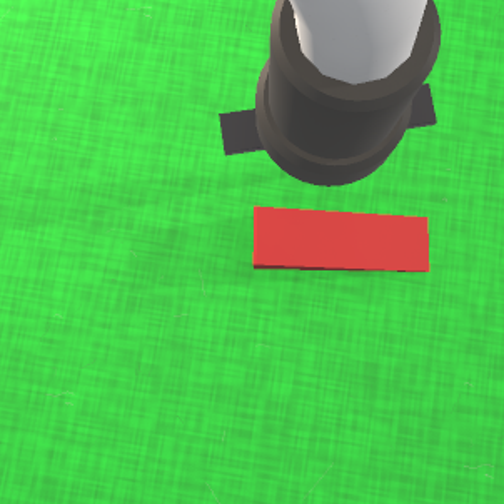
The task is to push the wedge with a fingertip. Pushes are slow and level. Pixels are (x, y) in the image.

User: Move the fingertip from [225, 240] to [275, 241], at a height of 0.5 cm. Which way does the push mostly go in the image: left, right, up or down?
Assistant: right

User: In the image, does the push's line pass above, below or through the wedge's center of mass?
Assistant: Through it

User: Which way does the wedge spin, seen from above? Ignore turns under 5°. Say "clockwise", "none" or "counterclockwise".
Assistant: none
